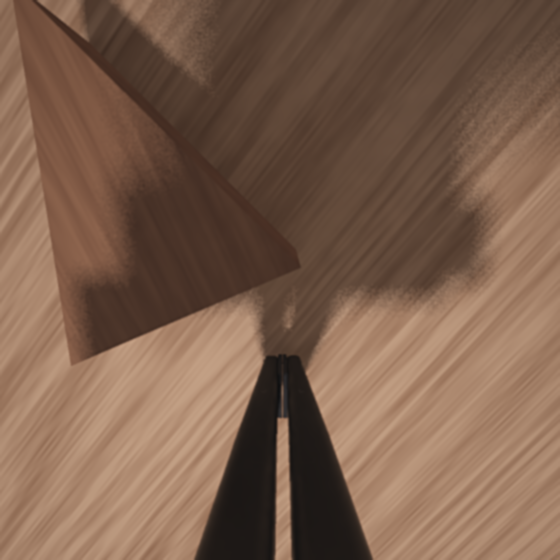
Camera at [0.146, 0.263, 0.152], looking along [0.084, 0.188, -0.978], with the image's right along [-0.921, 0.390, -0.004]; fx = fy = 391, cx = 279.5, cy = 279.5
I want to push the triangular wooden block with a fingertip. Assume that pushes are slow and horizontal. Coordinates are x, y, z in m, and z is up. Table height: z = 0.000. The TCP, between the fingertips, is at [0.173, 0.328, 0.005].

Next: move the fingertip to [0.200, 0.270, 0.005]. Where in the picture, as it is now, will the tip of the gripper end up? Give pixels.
[158, 269]

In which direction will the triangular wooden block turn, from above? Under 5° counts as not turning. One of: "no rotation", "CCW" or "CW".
CW
